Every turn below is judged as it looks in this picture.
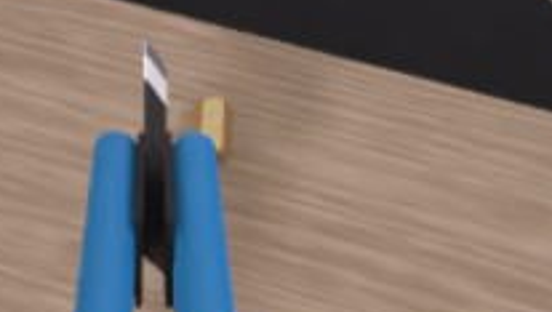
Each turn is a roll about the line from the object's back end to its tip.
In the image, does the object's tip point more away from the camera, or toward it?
away
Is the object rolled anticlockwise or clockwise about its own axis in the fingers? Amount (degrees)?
21 degrees anticlockwise
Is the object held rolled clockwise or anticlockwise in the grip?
anticlockwise
